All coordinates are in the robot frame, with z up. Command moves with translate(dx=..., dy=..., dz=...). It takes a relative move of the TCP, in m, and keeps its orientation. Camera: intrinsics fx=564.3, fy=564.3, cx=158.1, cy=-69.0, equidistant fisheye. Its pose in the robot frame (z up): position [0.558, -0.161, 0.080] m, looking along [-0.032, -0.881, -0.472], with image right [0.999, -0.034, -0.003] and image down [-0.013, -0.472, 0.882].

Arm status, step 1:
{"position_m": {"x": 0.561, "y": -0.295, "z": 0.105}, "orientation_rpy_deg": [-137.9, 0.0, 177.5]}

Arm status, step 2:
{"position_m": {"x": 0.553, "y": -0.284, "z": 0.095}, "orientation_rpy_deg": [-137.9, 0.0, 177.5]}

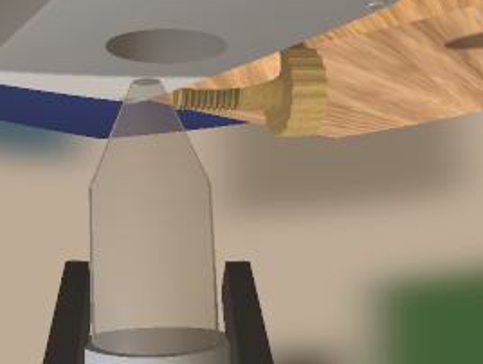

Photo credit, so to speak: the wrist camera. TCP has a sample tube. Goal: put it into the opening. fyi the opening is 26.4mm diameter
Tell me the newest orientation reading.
[-137.9, 0.0, 177.5]
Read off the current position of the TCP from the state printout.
{"x": 0.553, "y": -0.284, "z": 0.095}
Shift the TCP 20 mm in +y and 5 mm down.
translate(dx=0.000, dy=0.020, dz=-0.005)
